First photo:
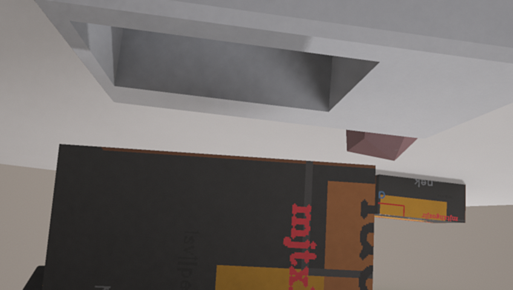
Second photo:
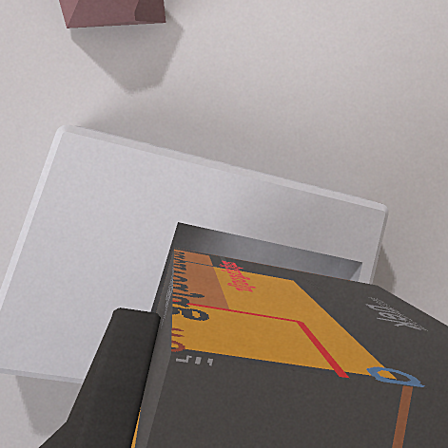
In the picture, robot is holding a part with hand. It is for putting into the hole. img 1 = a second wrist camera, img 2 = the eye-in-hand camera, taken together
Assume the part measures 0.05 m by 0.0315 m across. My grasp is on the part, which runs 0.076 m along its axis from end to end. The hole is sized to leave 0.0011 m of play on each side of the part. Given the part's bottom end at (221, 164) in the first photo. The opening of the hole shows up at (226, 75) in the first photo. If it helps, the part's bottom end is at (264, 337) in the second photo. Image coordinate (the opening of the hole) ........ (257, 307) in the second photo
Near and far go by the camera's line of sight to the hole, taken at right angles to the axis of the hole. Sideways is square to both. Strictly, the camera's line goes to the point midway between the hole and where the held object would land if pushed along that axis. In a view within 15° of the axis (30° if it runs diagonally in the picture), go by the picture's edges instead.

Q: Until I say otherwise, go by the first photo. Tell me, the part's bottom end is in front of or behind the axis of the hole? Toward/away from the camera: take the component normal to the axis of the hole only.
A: in front
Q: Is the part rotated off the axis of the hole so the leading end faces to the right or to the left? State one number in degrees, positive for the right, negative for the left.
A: -2
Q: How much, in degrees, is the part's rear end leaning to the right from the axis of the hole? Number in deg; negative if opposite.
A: 2
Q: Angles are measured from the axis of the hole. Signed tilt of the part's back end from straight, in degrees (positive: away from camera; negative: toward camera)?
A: +3°
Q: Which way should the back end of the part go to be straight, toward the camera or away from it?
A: Toward the camera, by 3°.
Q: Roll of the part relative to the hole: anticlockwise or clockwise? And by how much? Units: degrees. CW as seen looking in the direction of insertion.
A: anticlockwise, 1°
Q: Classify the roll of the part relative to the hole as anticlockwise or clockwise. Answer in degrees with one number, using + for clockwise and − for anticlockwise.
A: -1
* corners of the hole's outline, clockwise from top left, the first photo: (69, 20), (380, 61), (328, 111), (114, 86)
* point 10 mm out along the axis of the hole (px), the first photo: (220, 123)
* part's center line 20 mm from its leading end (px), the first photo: (214, 269)
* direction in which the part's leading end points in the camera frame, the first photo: [0.06, -0.99, 0.13]
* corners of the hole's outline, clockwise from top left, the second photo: (177, 222), (362, 262), (332, 387), (136, 358)
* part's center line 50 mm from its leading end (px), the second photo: (315, 434)
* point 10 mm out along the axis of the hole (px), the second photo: (264, 318)
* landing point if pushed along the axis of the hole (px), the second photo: (251, 313)
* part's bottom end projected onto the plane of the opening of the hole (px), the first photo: (231, 73)
